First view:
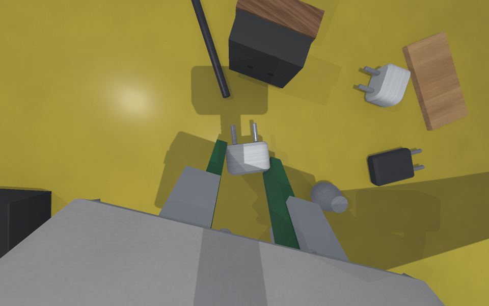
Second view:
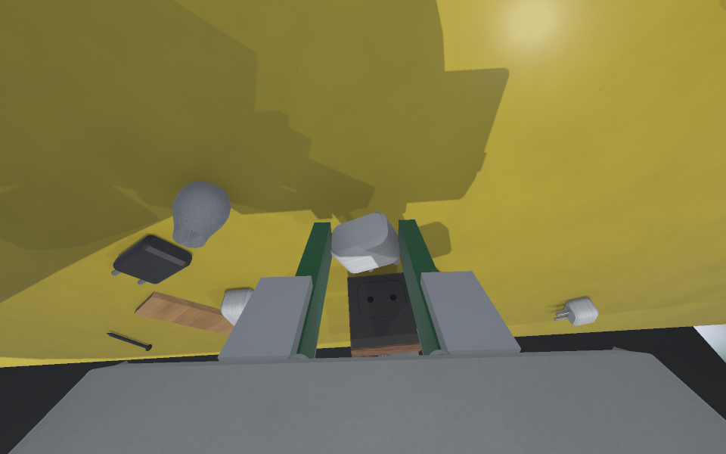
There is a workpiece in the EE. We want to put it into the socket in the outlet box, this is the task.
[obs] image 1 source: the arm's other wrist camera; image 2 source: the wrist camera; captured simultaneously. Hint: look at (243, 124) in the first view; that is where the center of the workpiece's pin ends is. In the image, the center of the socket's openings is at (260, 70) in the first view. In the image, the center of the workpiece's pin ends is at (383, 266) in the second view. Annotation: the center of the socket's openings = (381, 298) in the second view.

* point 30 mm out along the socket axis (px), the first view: (249, 104)
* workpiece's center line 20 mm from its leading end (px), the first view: (245, 146)
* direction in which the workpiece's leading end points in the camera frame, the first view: [-0.11, -0.99, -0.08]
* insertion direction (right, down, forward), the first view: [0.31, -0.95, -0.04]
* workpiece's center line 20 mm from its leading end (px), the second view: (371, 251)
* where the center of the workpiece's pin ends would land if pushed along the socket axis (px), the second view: (381, 298)
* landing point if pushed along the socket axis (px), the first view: (260, 70)

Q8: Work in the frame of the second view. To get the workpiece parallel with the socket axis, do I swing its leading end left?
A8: yes

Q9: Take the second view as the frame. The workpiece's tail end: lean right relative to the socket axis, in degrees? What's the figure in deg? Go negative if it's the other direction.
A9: -24.0

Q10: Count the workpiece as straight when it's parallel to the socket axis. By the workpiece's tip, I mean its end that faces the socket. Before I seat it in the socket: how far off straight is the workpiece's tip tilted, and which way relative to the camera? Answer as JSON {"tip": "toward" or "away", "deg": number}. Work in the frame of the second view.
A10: {"tip": "away", "deg": 4.5}

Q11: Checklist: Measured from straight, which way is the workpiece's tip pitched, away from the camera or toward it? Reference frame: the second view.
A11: The tip is pitched 4.5° away from the camera.

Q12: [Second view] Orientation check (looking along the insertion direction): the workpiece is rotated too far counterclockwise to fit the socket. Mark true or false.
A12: False

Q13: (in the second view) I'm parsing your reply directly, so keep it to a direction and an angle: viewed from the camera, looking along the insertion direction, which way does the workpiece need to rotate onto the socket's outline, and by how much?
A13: counterclockwise 3.6°

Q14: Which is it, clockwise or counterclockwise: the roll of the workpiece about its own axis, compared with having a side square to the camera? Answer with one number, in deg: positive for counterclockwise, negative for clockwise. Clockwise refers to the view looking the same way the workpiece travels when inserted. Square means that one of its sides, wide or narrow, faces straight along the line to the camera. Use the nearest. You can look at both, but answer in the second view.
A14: -29.0
